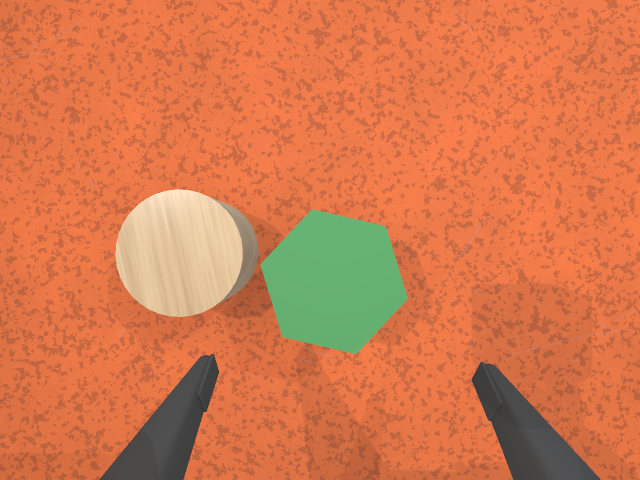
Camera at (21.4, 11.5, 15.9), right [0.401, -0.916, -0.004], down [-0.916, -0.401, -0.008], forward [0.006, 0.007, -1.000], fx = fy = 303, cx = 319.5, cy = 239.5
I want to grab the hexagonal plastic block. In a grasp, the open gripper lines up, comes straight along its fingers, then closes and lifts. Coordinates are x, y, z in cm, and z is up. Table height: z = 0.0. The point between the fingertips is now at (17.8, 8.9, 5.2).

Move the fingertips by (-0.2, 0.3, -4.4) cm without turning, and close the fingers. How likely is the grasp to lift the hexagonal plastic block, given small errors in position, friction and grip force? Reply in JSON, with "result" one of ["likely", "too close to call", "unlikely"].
{"result": "unlikely"}

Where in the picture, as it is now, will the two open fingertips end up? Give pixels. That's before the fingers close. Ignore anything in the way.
(241, 328) and (423, 334)

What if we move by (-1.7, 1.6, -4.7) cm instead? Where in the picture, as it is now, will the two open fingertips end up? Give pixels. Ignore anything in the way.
(207, 344) and (386, 350)

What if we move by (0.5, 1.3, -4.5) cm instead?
(227, 307) and (409, 312)

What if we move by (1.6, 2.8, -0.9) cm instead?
(174, 285) and (412, 292)
